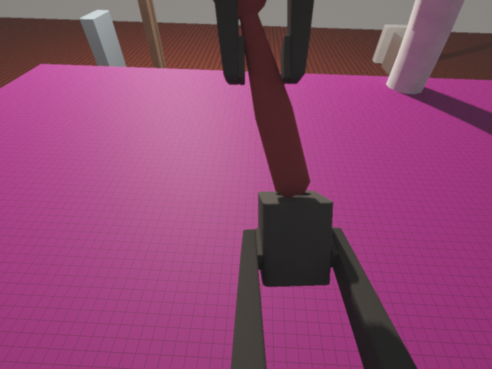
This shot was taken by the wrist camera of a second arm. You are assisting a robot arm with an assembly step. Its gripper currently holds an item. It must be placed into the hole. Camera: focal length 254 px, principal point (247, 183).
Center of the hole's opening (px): (293, 194)
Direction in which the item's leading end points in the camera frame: [0.28, 0.93, 0.23]
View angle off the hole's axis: 79 deg
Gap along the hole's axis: 1.5 mm
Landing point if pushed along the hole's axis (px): (294, 197)
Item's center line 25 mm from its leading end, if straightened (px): (295, 138)
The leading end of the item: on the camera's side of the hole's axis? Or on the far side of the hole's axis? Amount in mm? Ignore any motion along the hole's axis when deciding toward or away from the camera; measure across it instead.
Hard to tell from this view: probably between 14.0 mm to the camera's side and 2.0 mm to the camera's side. I'd look again from closer, or from another side.
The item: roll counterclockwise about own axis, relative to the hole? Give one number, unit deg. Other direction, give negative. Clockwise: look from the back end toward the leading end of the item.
-3
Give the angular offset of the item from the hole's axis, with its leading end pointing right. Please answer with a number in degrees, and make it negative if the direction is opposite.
15
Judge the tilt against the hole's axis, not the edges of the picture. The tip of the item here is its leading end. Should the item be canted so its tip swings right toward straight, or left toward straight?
Left
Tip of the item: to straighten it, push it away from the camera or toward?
Toward
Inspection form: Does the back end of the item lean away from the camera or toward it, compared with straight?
The back end leans 8° toward the camera.
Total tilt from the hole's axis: 17 deg
